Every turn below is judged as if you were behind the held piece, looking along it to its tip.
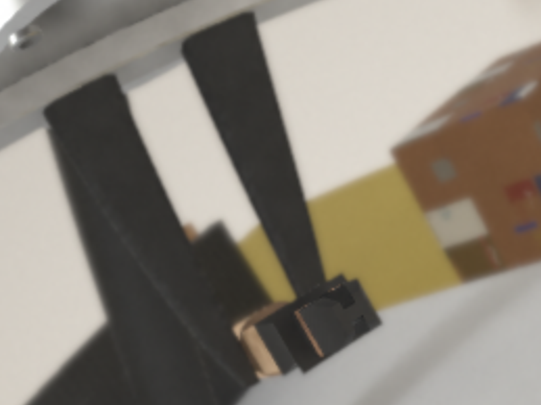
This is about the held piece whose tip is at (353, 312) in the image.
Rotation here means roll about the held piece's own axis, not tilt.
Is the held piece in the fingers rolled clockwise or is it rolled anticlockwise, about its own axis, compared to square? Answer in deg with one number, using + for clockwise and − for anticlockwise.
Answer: 3
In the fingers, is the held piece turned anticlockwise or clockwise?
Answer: clockwise
